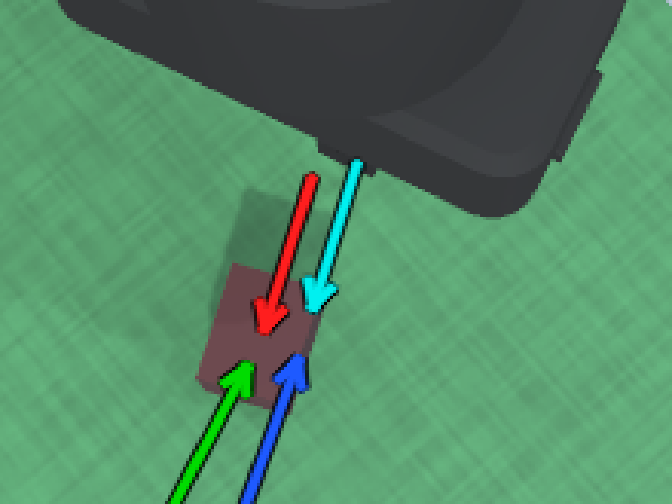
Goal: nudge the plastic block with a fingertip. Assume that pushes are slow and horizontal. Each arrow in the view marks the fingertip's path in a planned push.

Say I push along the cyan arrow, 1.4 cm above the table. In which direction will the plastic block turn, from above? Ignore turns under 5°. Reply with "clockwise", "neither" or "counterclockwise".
clockwise

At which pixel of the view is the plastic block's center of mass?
(262, 340)

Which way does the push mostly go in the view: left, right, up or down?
down

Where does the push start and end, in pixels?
From (357, 163) to (312, 307)
